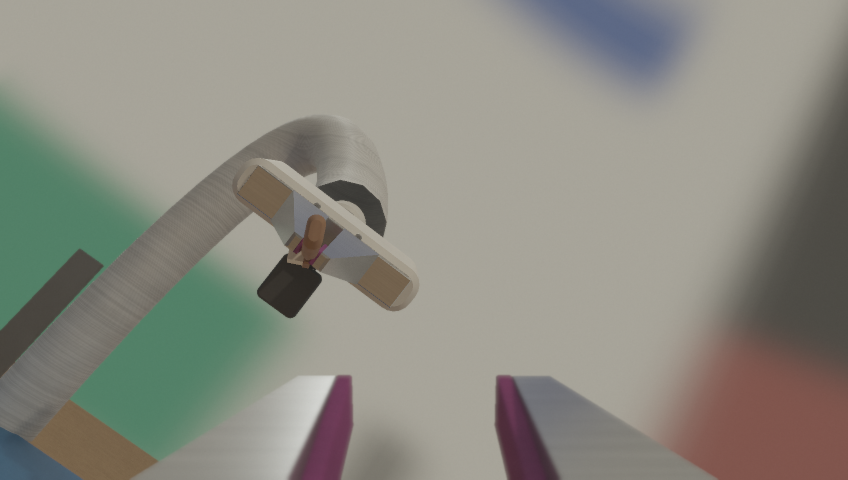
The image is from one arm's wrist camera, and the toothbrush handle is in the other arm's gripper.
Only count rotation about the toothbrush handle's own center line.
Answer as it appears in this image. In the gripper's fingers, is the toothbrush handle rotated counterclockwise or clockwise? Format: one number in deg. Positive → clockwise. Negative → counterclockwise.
-26
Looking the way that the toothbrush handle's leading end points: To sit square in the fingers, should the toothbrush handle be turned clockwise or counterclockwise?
counterclockwise
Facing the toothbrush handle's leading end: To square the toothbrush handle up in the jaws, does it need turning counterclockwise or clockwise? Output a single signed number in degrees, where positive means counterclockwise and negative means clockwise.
-26
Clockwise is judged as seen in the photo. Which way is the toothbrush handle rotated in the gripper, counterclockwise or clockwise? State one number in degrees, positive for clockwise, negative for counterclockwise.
-26
